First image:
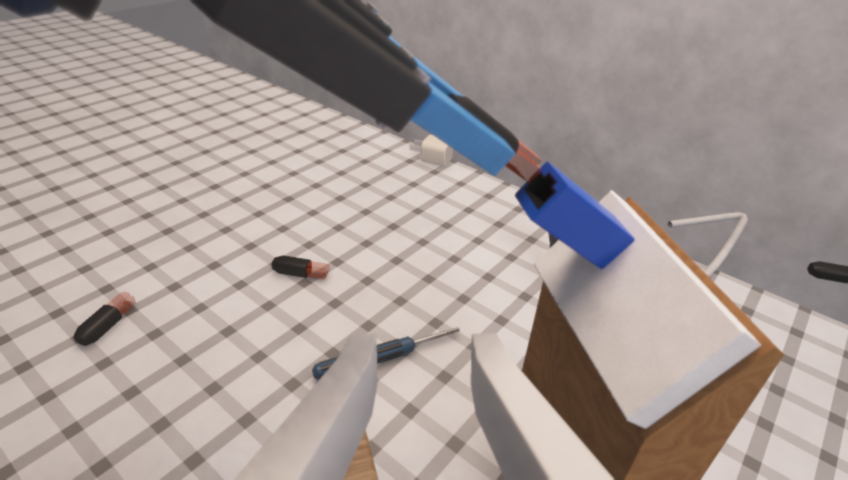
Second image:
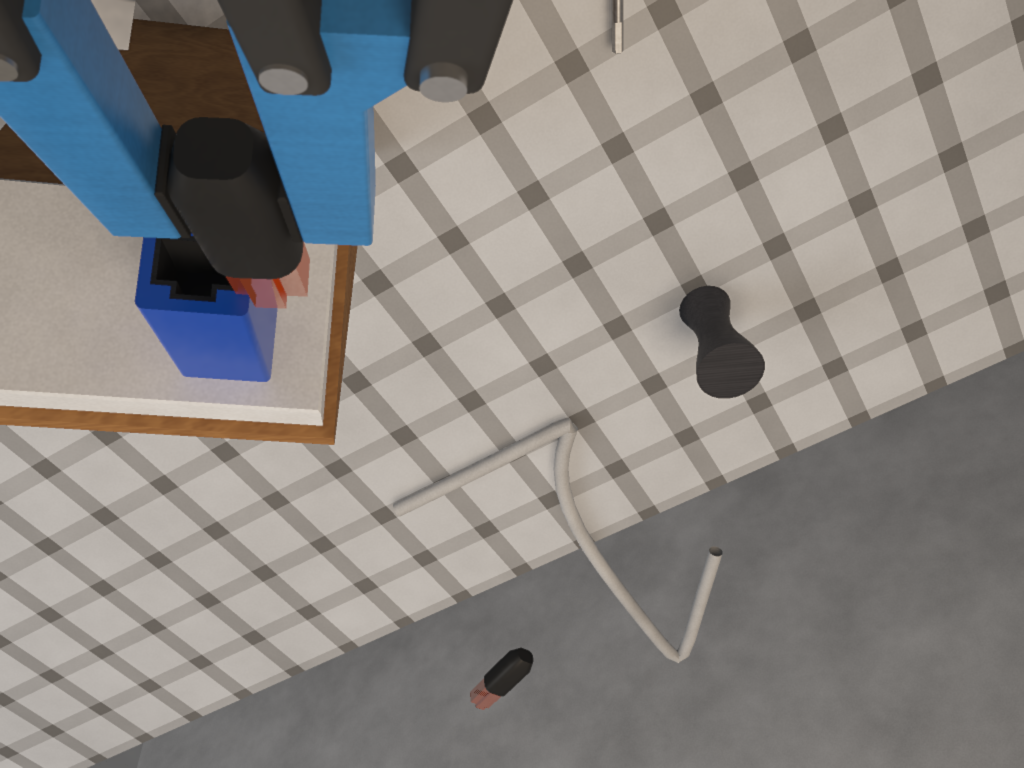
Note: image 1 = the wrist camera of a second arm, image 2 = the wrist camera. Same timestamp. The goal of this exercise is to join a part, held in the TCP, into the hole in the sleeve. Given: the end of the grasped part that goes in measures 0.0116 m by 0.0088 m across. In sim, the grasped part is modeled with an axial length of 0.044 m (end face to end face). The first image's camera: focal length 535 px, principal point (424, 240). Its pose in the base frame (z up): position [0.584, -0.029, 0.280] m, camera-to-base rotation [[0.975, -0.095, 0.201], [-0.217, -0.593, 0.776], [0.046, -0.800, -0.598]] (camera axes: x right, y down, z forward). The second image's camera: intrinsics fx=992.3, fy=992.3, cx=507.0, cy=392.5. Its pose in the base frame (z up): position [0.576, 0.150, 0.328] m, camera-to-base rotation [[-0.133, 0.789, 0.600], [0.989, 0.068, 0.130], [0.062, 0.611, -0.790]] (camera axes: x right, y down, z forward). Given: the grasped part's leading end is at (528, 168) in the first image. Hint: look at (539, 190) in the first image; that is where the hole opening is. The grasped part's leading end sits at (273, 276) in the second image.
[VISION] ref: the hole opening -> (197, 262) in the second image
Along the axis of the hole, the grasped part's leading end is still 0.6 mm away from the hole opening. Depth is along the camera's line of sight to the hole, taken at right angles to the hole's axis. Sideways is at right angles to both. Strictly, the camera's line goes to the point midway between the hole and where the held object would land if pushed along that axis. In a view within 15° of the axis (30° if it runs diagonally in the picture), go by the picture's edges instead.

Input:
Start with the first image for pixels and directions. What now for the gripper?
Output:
Swing the part's rear end 5 degrees away from the viewer, pivoting on its tip. Move the part 3.8 mm toward the bottom of the picture and 12.1 mm toward the viewer. Then push it straight in.

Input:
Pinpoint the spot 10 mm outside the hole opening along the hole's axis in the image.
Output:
(521, 176)

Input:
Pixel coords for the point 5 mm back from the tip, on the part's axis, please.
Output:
(520, 162)

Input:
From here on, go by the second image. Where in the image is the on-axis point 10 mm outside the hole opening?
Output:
(187, 238)

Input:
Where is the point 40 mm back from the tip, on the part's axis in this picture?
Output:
(220, 164)

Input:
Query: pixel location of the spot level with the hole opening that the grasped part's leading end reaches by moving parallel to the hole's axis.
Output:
(273, 278)

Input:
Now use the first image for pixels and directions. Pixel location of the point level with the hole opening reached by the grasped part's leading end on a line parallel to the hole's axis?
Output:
(529, 169)

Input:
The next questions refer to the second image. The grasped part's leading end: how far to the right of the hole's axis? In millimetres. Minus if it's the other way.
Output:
+11.0

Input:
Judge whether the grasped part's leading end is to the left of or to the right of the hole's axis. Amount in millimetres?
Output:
right, 11.0 mm
